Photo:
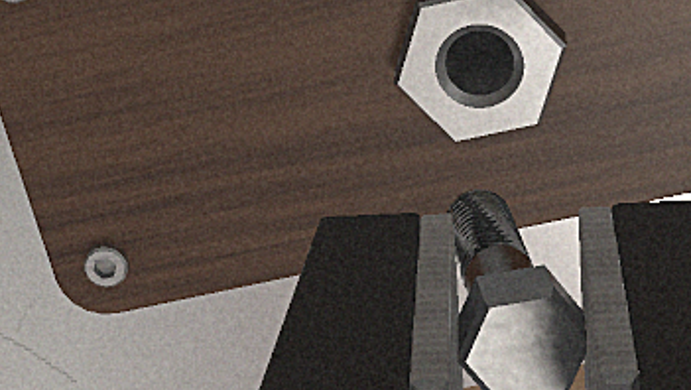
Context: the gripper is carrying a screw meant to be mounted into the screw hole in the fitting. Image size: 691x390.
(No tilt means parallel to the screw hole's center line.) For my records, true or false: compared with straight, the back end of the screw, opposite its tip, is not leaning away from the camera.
True
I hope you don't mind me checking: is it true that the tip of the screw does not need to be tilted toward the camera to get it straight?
No
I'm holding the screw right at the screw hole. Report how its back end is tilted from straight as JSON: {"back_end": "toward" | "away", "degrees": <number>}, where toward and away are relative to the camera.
{"back_end": "toward", "degrees": 2}
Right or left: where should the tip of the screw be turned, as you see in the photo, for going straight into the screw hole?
right
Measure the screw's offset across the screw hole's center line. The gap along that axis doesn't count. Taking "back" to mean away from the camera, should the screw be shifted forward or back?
forward
